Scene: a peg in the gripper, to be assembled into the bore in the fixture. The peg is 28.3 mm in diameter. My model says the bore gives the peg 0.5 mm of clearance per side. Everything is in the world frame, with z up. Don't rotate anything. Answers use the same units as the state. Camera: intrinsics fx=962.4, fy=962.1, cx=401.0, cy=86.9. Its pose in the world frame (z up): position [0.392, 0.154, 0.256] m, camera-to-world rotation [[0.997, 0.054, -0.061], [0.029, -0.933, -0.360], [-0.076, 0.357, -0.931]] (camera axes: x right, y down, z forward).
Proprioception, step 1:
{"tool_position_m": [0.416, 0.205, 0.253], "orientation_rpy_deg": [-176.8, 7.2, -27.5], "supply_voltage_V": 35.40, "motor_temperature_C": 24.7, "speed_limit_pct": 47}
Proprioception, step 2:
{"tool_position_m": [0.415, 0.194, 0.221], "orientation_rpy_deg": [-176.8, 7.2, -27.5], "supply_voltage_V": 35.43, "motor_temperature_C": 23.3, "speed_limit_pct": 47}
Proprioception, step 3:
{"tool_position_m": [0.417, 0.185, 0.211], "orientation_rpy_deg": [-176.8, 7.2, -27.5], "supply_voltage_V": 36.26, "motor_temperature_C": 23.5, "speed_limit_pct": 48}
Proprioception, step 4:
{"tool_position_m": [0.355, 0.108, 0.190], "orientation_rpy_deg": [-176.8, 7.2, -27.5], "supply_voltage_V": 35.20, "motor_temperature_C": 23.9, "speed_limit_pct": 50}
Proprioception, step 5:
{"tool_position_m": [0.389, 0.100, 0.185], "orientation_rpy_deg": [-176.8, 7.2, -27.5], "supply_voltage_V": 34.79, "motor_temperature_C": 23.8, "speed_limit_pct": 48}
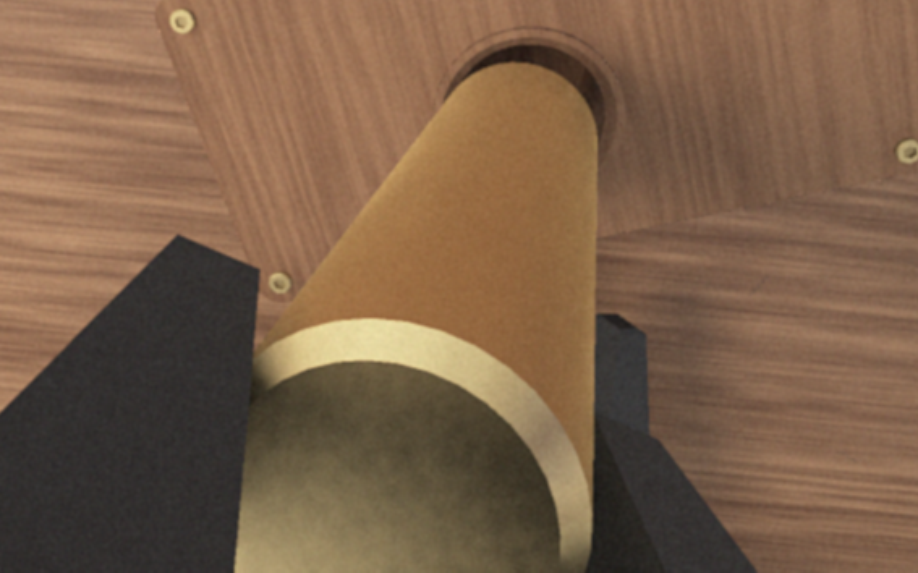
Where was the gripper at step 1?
[0.416, 0.205, 0.253]

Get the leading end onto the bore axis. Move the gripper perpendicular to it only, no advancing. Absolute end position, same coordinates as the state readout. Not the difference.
[0.392, 0.099, 0.185]
